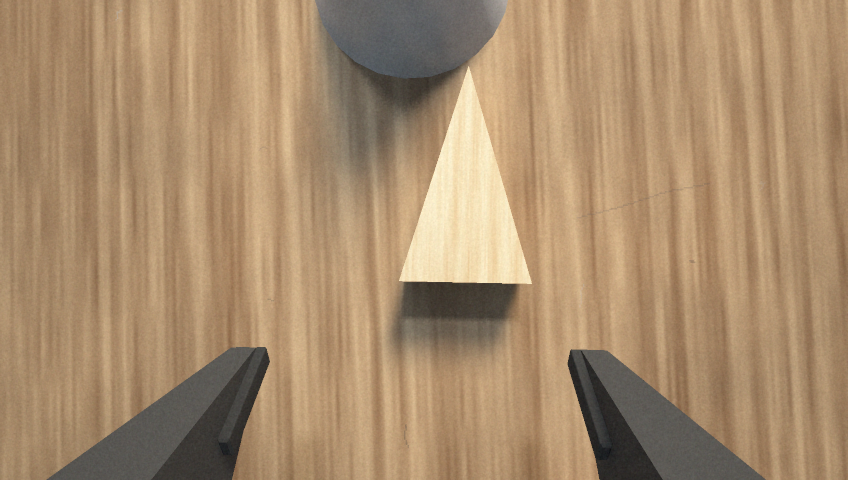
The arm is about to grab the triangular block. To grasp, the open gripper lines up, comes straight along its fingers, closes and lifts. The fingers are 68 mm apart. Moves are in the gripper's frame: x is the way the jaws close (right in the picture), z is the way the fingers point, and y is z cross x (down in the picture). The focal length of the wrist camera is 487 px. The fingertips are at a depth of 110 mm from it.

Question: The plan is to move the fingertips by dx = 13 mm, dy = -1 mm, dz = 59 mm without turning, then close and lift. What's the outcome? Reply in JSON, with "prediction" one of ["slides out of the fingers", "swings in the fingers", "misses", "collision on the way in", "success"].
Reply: {"prediction": "success"}

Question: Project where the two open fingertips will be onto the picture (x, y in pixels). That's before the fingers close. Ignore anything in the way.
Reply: [358, 219] and [566, 219]

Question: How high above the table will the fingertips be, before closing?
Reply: 15 mm

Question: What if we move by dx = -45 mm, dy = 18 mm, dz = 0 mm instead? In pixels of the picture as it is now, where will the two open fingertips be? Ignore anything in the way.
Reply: [103, 403] and [373, 406]

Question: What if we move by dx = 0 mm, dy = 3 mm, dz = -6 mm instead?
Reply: [263, 382] and [572, 385]

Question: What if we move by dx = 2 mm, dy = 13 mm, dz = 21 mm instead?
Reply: [307, 331] and [551, 332]

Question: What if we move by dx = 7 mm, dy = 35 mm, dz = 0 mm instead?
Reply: [320, 447] and [576, 450]

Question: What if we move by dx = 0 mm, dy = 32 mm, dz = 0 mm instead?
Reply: [291, 440] and [549, 444]

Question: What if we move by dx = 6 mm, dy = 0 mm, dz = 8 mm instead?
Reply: [302, 329] and [585, 331]
